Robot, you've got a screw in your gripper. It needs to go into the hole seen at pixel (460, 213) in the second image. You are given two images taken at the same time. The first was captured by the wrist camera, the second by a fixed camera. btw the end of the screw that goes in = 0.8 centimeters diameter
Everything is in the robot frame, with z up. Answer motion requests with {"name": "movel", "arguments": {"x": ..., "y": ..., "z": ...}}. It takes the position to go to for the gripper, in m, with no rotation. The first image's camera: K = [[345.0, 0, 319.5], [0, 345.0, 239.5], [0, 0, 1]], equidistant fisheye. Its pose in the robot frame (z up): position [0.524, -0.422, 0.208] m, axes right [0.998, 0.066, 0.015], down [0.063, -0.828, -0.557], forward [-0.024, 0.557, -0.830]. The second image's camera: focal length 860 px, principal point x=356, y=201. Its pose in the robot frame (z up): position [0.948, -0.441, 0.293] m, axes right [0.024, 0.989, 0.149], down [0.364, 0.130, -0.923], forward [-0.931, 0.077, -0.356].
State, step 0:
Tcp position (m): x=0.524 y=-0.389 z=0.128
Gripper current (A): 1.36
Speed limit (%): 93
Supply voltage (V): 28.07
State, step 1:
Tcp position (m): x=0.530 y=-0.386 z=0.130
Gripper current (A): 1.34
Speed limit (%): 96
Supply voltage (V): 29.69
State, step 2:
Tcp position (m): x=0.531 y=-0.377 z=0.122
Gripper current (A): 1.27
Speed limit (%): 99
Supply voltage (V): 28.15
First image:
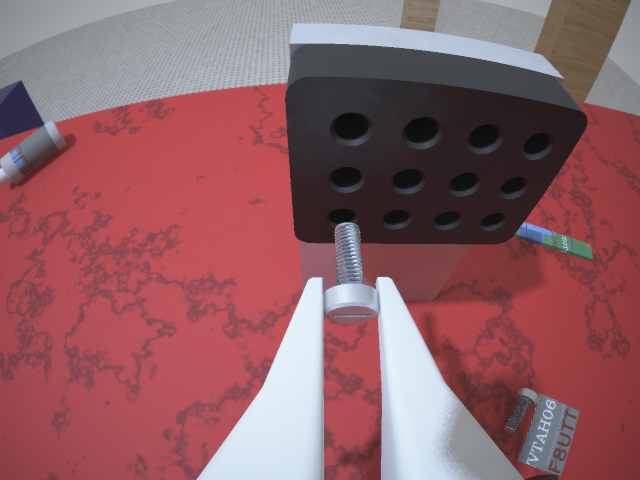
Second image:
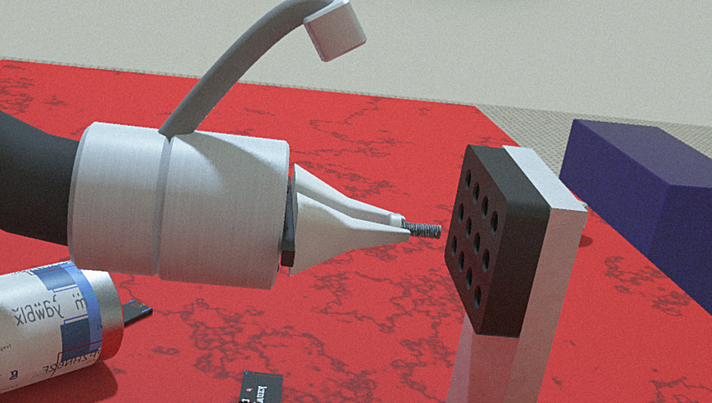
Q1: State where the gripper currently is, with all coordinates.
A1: x=0.531 y=-0.377 z=0.122
